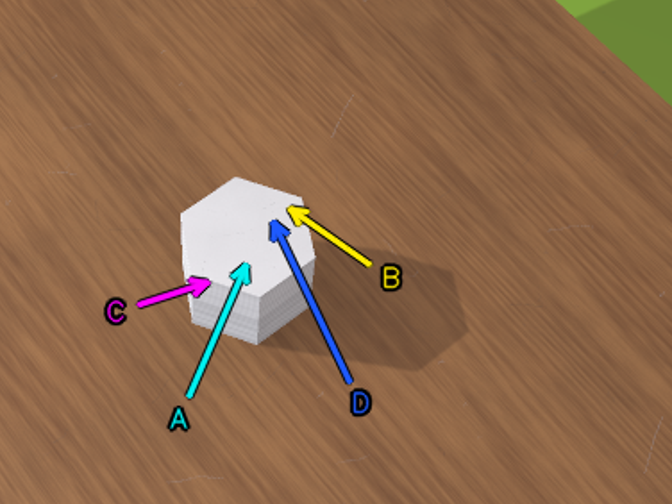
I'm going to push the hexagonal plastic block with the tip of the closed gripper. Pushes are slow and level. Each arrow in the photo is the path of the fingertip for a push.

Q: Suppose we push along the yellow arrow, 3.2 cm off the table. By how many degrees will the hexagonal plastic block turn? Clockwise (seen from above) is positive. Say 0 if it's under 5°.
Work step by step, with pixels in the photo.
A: The push goes from (369, 264) to (291, 209).
In the photo, it goes mostly left.
The center of mass is at (246, 261). Projected to the push's height, it's at (247, 244).
The push's line passes above the center of mass.
Pushing left, above the center of mass, turns it counterclockwise.
Answer: -21
